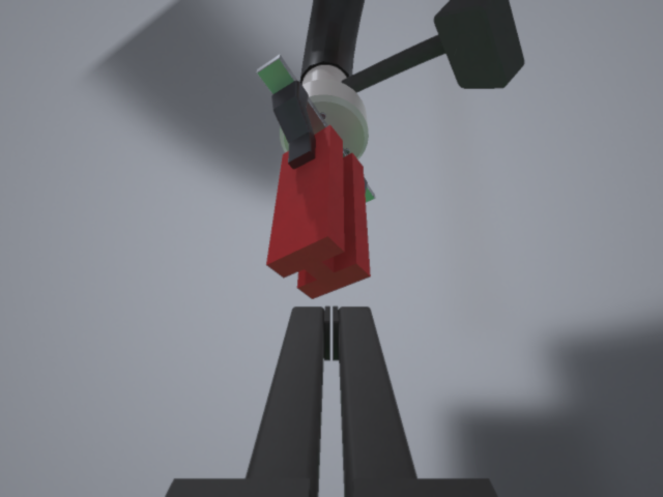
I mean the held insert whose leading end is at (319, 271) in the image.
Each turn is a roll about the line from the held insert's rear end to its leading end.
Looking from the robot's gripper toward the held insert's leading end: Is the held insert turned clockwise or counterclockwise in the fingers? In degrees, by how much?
Clockwise, 4 degrees

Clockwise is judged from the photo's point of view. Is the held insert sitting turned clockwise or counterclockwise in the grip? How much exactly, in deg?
Counterclockwise, 4 degrees

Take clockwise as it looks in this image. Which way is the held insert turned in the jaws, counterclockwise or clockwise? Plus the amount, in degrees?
Counterclockwise, 4 degrees

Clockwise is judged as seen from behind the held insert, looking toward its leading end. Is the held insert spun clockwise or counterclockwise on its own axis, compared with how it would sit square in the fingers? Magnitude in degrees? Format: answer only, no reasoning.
Clockwise, 4 degrees
